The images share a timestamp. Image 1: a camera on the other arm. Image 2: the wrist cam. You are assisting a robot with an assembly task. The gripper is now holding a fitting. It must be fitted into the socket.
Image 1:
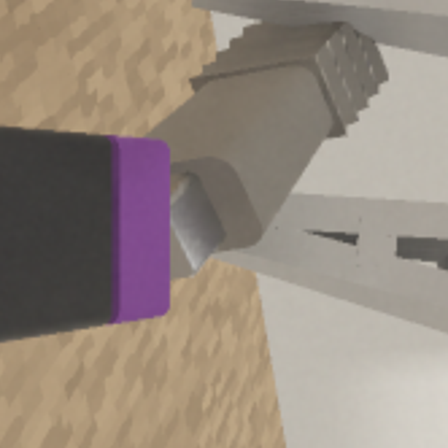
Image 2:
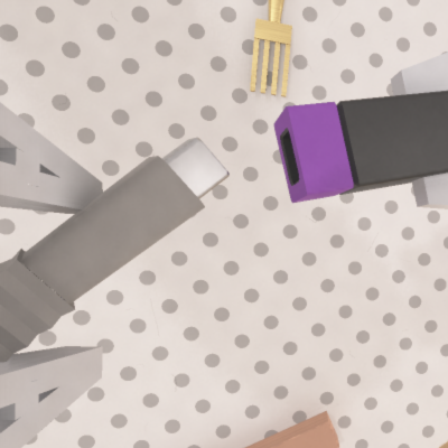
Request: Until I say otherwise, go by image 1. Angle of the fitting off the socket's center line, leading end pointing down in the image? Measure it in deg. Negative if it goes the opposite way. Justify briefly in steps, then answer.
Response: Leading end at [142, 248]
30 mm back along its center line: [286, 87]
If it were straight, that would be at [296, 238]
The difference has a component of 149.7 px up in the image
At about 10.23 px/mm, that's 149.7 / 10.23 = 14.6 mm
Its tail end leans asin(14.6 / 30) = 29° that way, so its leading end points down in the image
=> 29

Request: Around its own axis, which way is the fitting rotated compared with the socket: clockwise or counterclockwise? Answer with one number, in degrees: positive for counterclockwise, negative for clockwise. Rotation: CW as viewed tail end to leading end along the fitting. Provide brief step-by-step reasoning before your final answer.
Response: Across its leading end, its midline runs from [123, 212] to [160, 283]
Matched to the socket, that would run from [131, 212] to [152, 284]
So it's rolled about 11° clockwise
=> -11

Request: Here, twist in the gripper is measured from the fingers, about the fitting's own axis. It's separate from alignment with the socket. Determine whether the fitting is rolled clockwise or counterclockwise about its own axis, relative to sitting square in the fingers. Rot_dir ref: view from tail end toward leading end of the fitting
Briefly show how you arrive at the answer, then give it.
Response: Across its leading end, its midline runs from [123, 212] to [160, 283]
Square in the fingers, that would run from [130, 212] to [153, 284]
So it's rolled about 10° clockwise
=> Clockwise

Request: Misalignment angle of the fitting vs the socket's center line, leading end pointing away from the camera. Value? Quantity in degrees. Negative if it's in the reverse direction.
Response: 3

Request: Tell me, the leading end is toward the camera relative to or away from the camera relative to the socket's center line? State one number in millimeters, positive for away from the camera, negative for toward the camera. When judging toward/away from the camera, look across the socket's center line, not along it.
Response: 1.1

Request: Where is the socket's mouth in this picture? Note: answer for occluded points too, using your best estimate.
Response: [80, 228]

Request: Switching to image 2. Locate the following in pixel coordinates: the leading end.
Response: [210, 156]

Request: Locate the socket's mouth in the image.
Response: [289, 157]

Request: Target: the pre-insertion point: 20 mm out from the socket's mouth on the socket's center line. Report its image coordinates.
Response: [138, 178]

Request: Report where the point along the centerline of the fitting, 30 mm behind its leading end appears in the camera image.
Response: [13, 302]

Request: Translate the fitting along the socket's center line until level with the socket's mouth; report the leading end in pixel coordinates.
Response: [285, 146]

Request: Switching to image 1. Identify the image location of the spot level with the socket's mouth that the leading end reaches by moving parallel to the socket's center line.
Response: [65, 253]

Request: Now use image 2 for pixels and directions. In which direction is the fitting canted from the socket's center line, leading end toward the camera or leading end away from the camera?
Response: Away

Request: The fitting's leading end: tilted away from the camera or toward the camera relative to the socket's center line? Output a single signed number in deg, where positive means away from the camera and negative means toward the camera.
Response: 6
